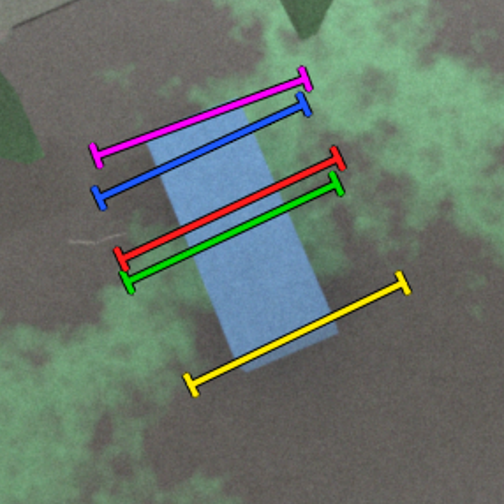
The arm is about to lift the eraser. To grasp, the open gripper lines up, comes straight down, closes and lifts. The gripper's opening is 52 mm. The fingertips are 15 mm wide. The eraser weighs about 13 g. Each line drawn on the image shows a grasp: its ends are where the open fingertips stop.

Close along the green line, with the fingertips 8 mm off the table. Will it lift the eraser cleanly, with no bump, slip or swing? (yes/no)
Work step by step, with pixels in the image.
Open fingertips: (127, 281) and (336, 183)
Way in: clear.
The fingers overlap it by 5 mm from their tips.
Width at the pads: 22 mm
Once gripped, the pads press on it head-on.
Weight: about 13 g
Center of mass: (241, 234), 1 mm horizontally from the middle of where it's gripped
The pads can hold that.
Answer: yes
